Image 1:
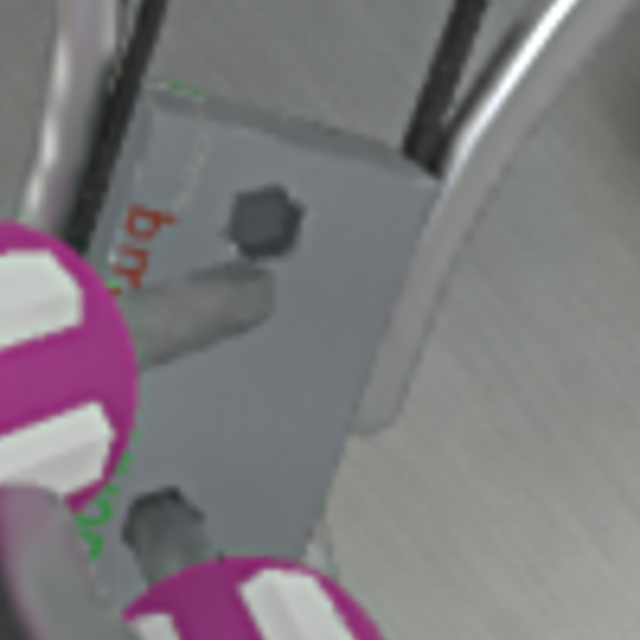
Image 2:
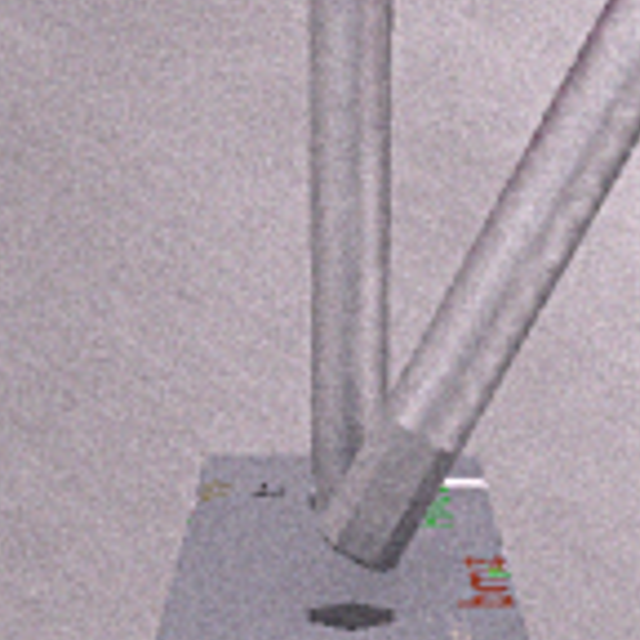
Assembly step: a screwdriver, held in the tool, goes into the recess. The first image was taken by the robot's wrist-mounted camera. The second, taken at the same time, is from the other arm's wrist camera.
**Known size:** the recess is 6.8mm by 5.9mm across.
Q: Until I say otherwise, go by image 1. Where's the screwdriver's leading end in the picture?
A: (245, 295)

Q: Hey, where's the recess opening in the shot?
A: (264, 225)

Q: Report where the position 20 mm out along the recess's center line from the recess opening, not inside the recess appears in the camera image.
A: (306, 270)

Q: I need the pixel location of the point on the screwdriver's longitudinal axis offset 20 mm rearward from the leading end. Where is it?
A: (158, 323)

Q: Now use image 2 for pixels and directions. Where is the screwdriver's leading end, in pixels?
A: (352, 553)

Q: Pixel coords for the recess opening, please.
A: (351, 612)

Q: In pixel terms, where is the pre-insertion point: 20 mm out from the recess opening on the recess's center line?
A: (351, 320)

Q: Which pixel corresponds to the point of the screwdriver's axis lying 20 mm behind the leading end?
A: (493, 302)

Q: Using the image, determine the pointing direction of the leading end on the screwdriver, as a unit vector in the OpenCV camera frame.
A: [-0.48, 0.83, 0.29]

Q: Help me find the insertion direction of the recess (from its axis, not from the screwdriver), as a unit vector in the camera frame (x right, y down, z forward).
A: [0.00, 0.92, 0.40]

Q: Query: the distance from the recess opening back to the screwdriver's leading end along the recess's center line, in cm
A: 0.2

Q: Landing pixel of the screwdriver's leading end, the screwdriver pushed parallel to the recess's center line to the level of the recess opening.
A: (352, 585)

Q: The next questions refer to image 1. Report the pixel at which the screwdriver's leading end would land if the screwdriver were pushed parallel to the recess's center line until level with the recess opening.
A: (241, 289)

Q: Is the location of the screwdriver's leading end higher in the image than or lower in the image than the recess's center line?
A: Lower

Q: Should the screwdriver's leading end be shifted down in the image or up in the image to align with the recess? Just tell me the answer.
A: Up

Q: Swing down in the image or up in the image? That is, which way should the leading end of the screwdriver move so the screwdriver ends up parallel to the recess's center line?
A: Up

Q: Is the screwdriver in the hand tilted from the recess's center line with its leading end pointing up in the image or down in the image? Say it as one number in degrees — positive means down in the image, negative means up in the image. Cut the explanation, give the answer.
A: 3.4

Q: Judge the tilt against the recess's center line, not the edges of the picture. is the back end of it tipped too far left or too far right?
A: left

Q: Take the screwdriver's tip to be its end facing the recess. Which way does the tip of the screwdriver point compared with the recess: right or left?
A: Right
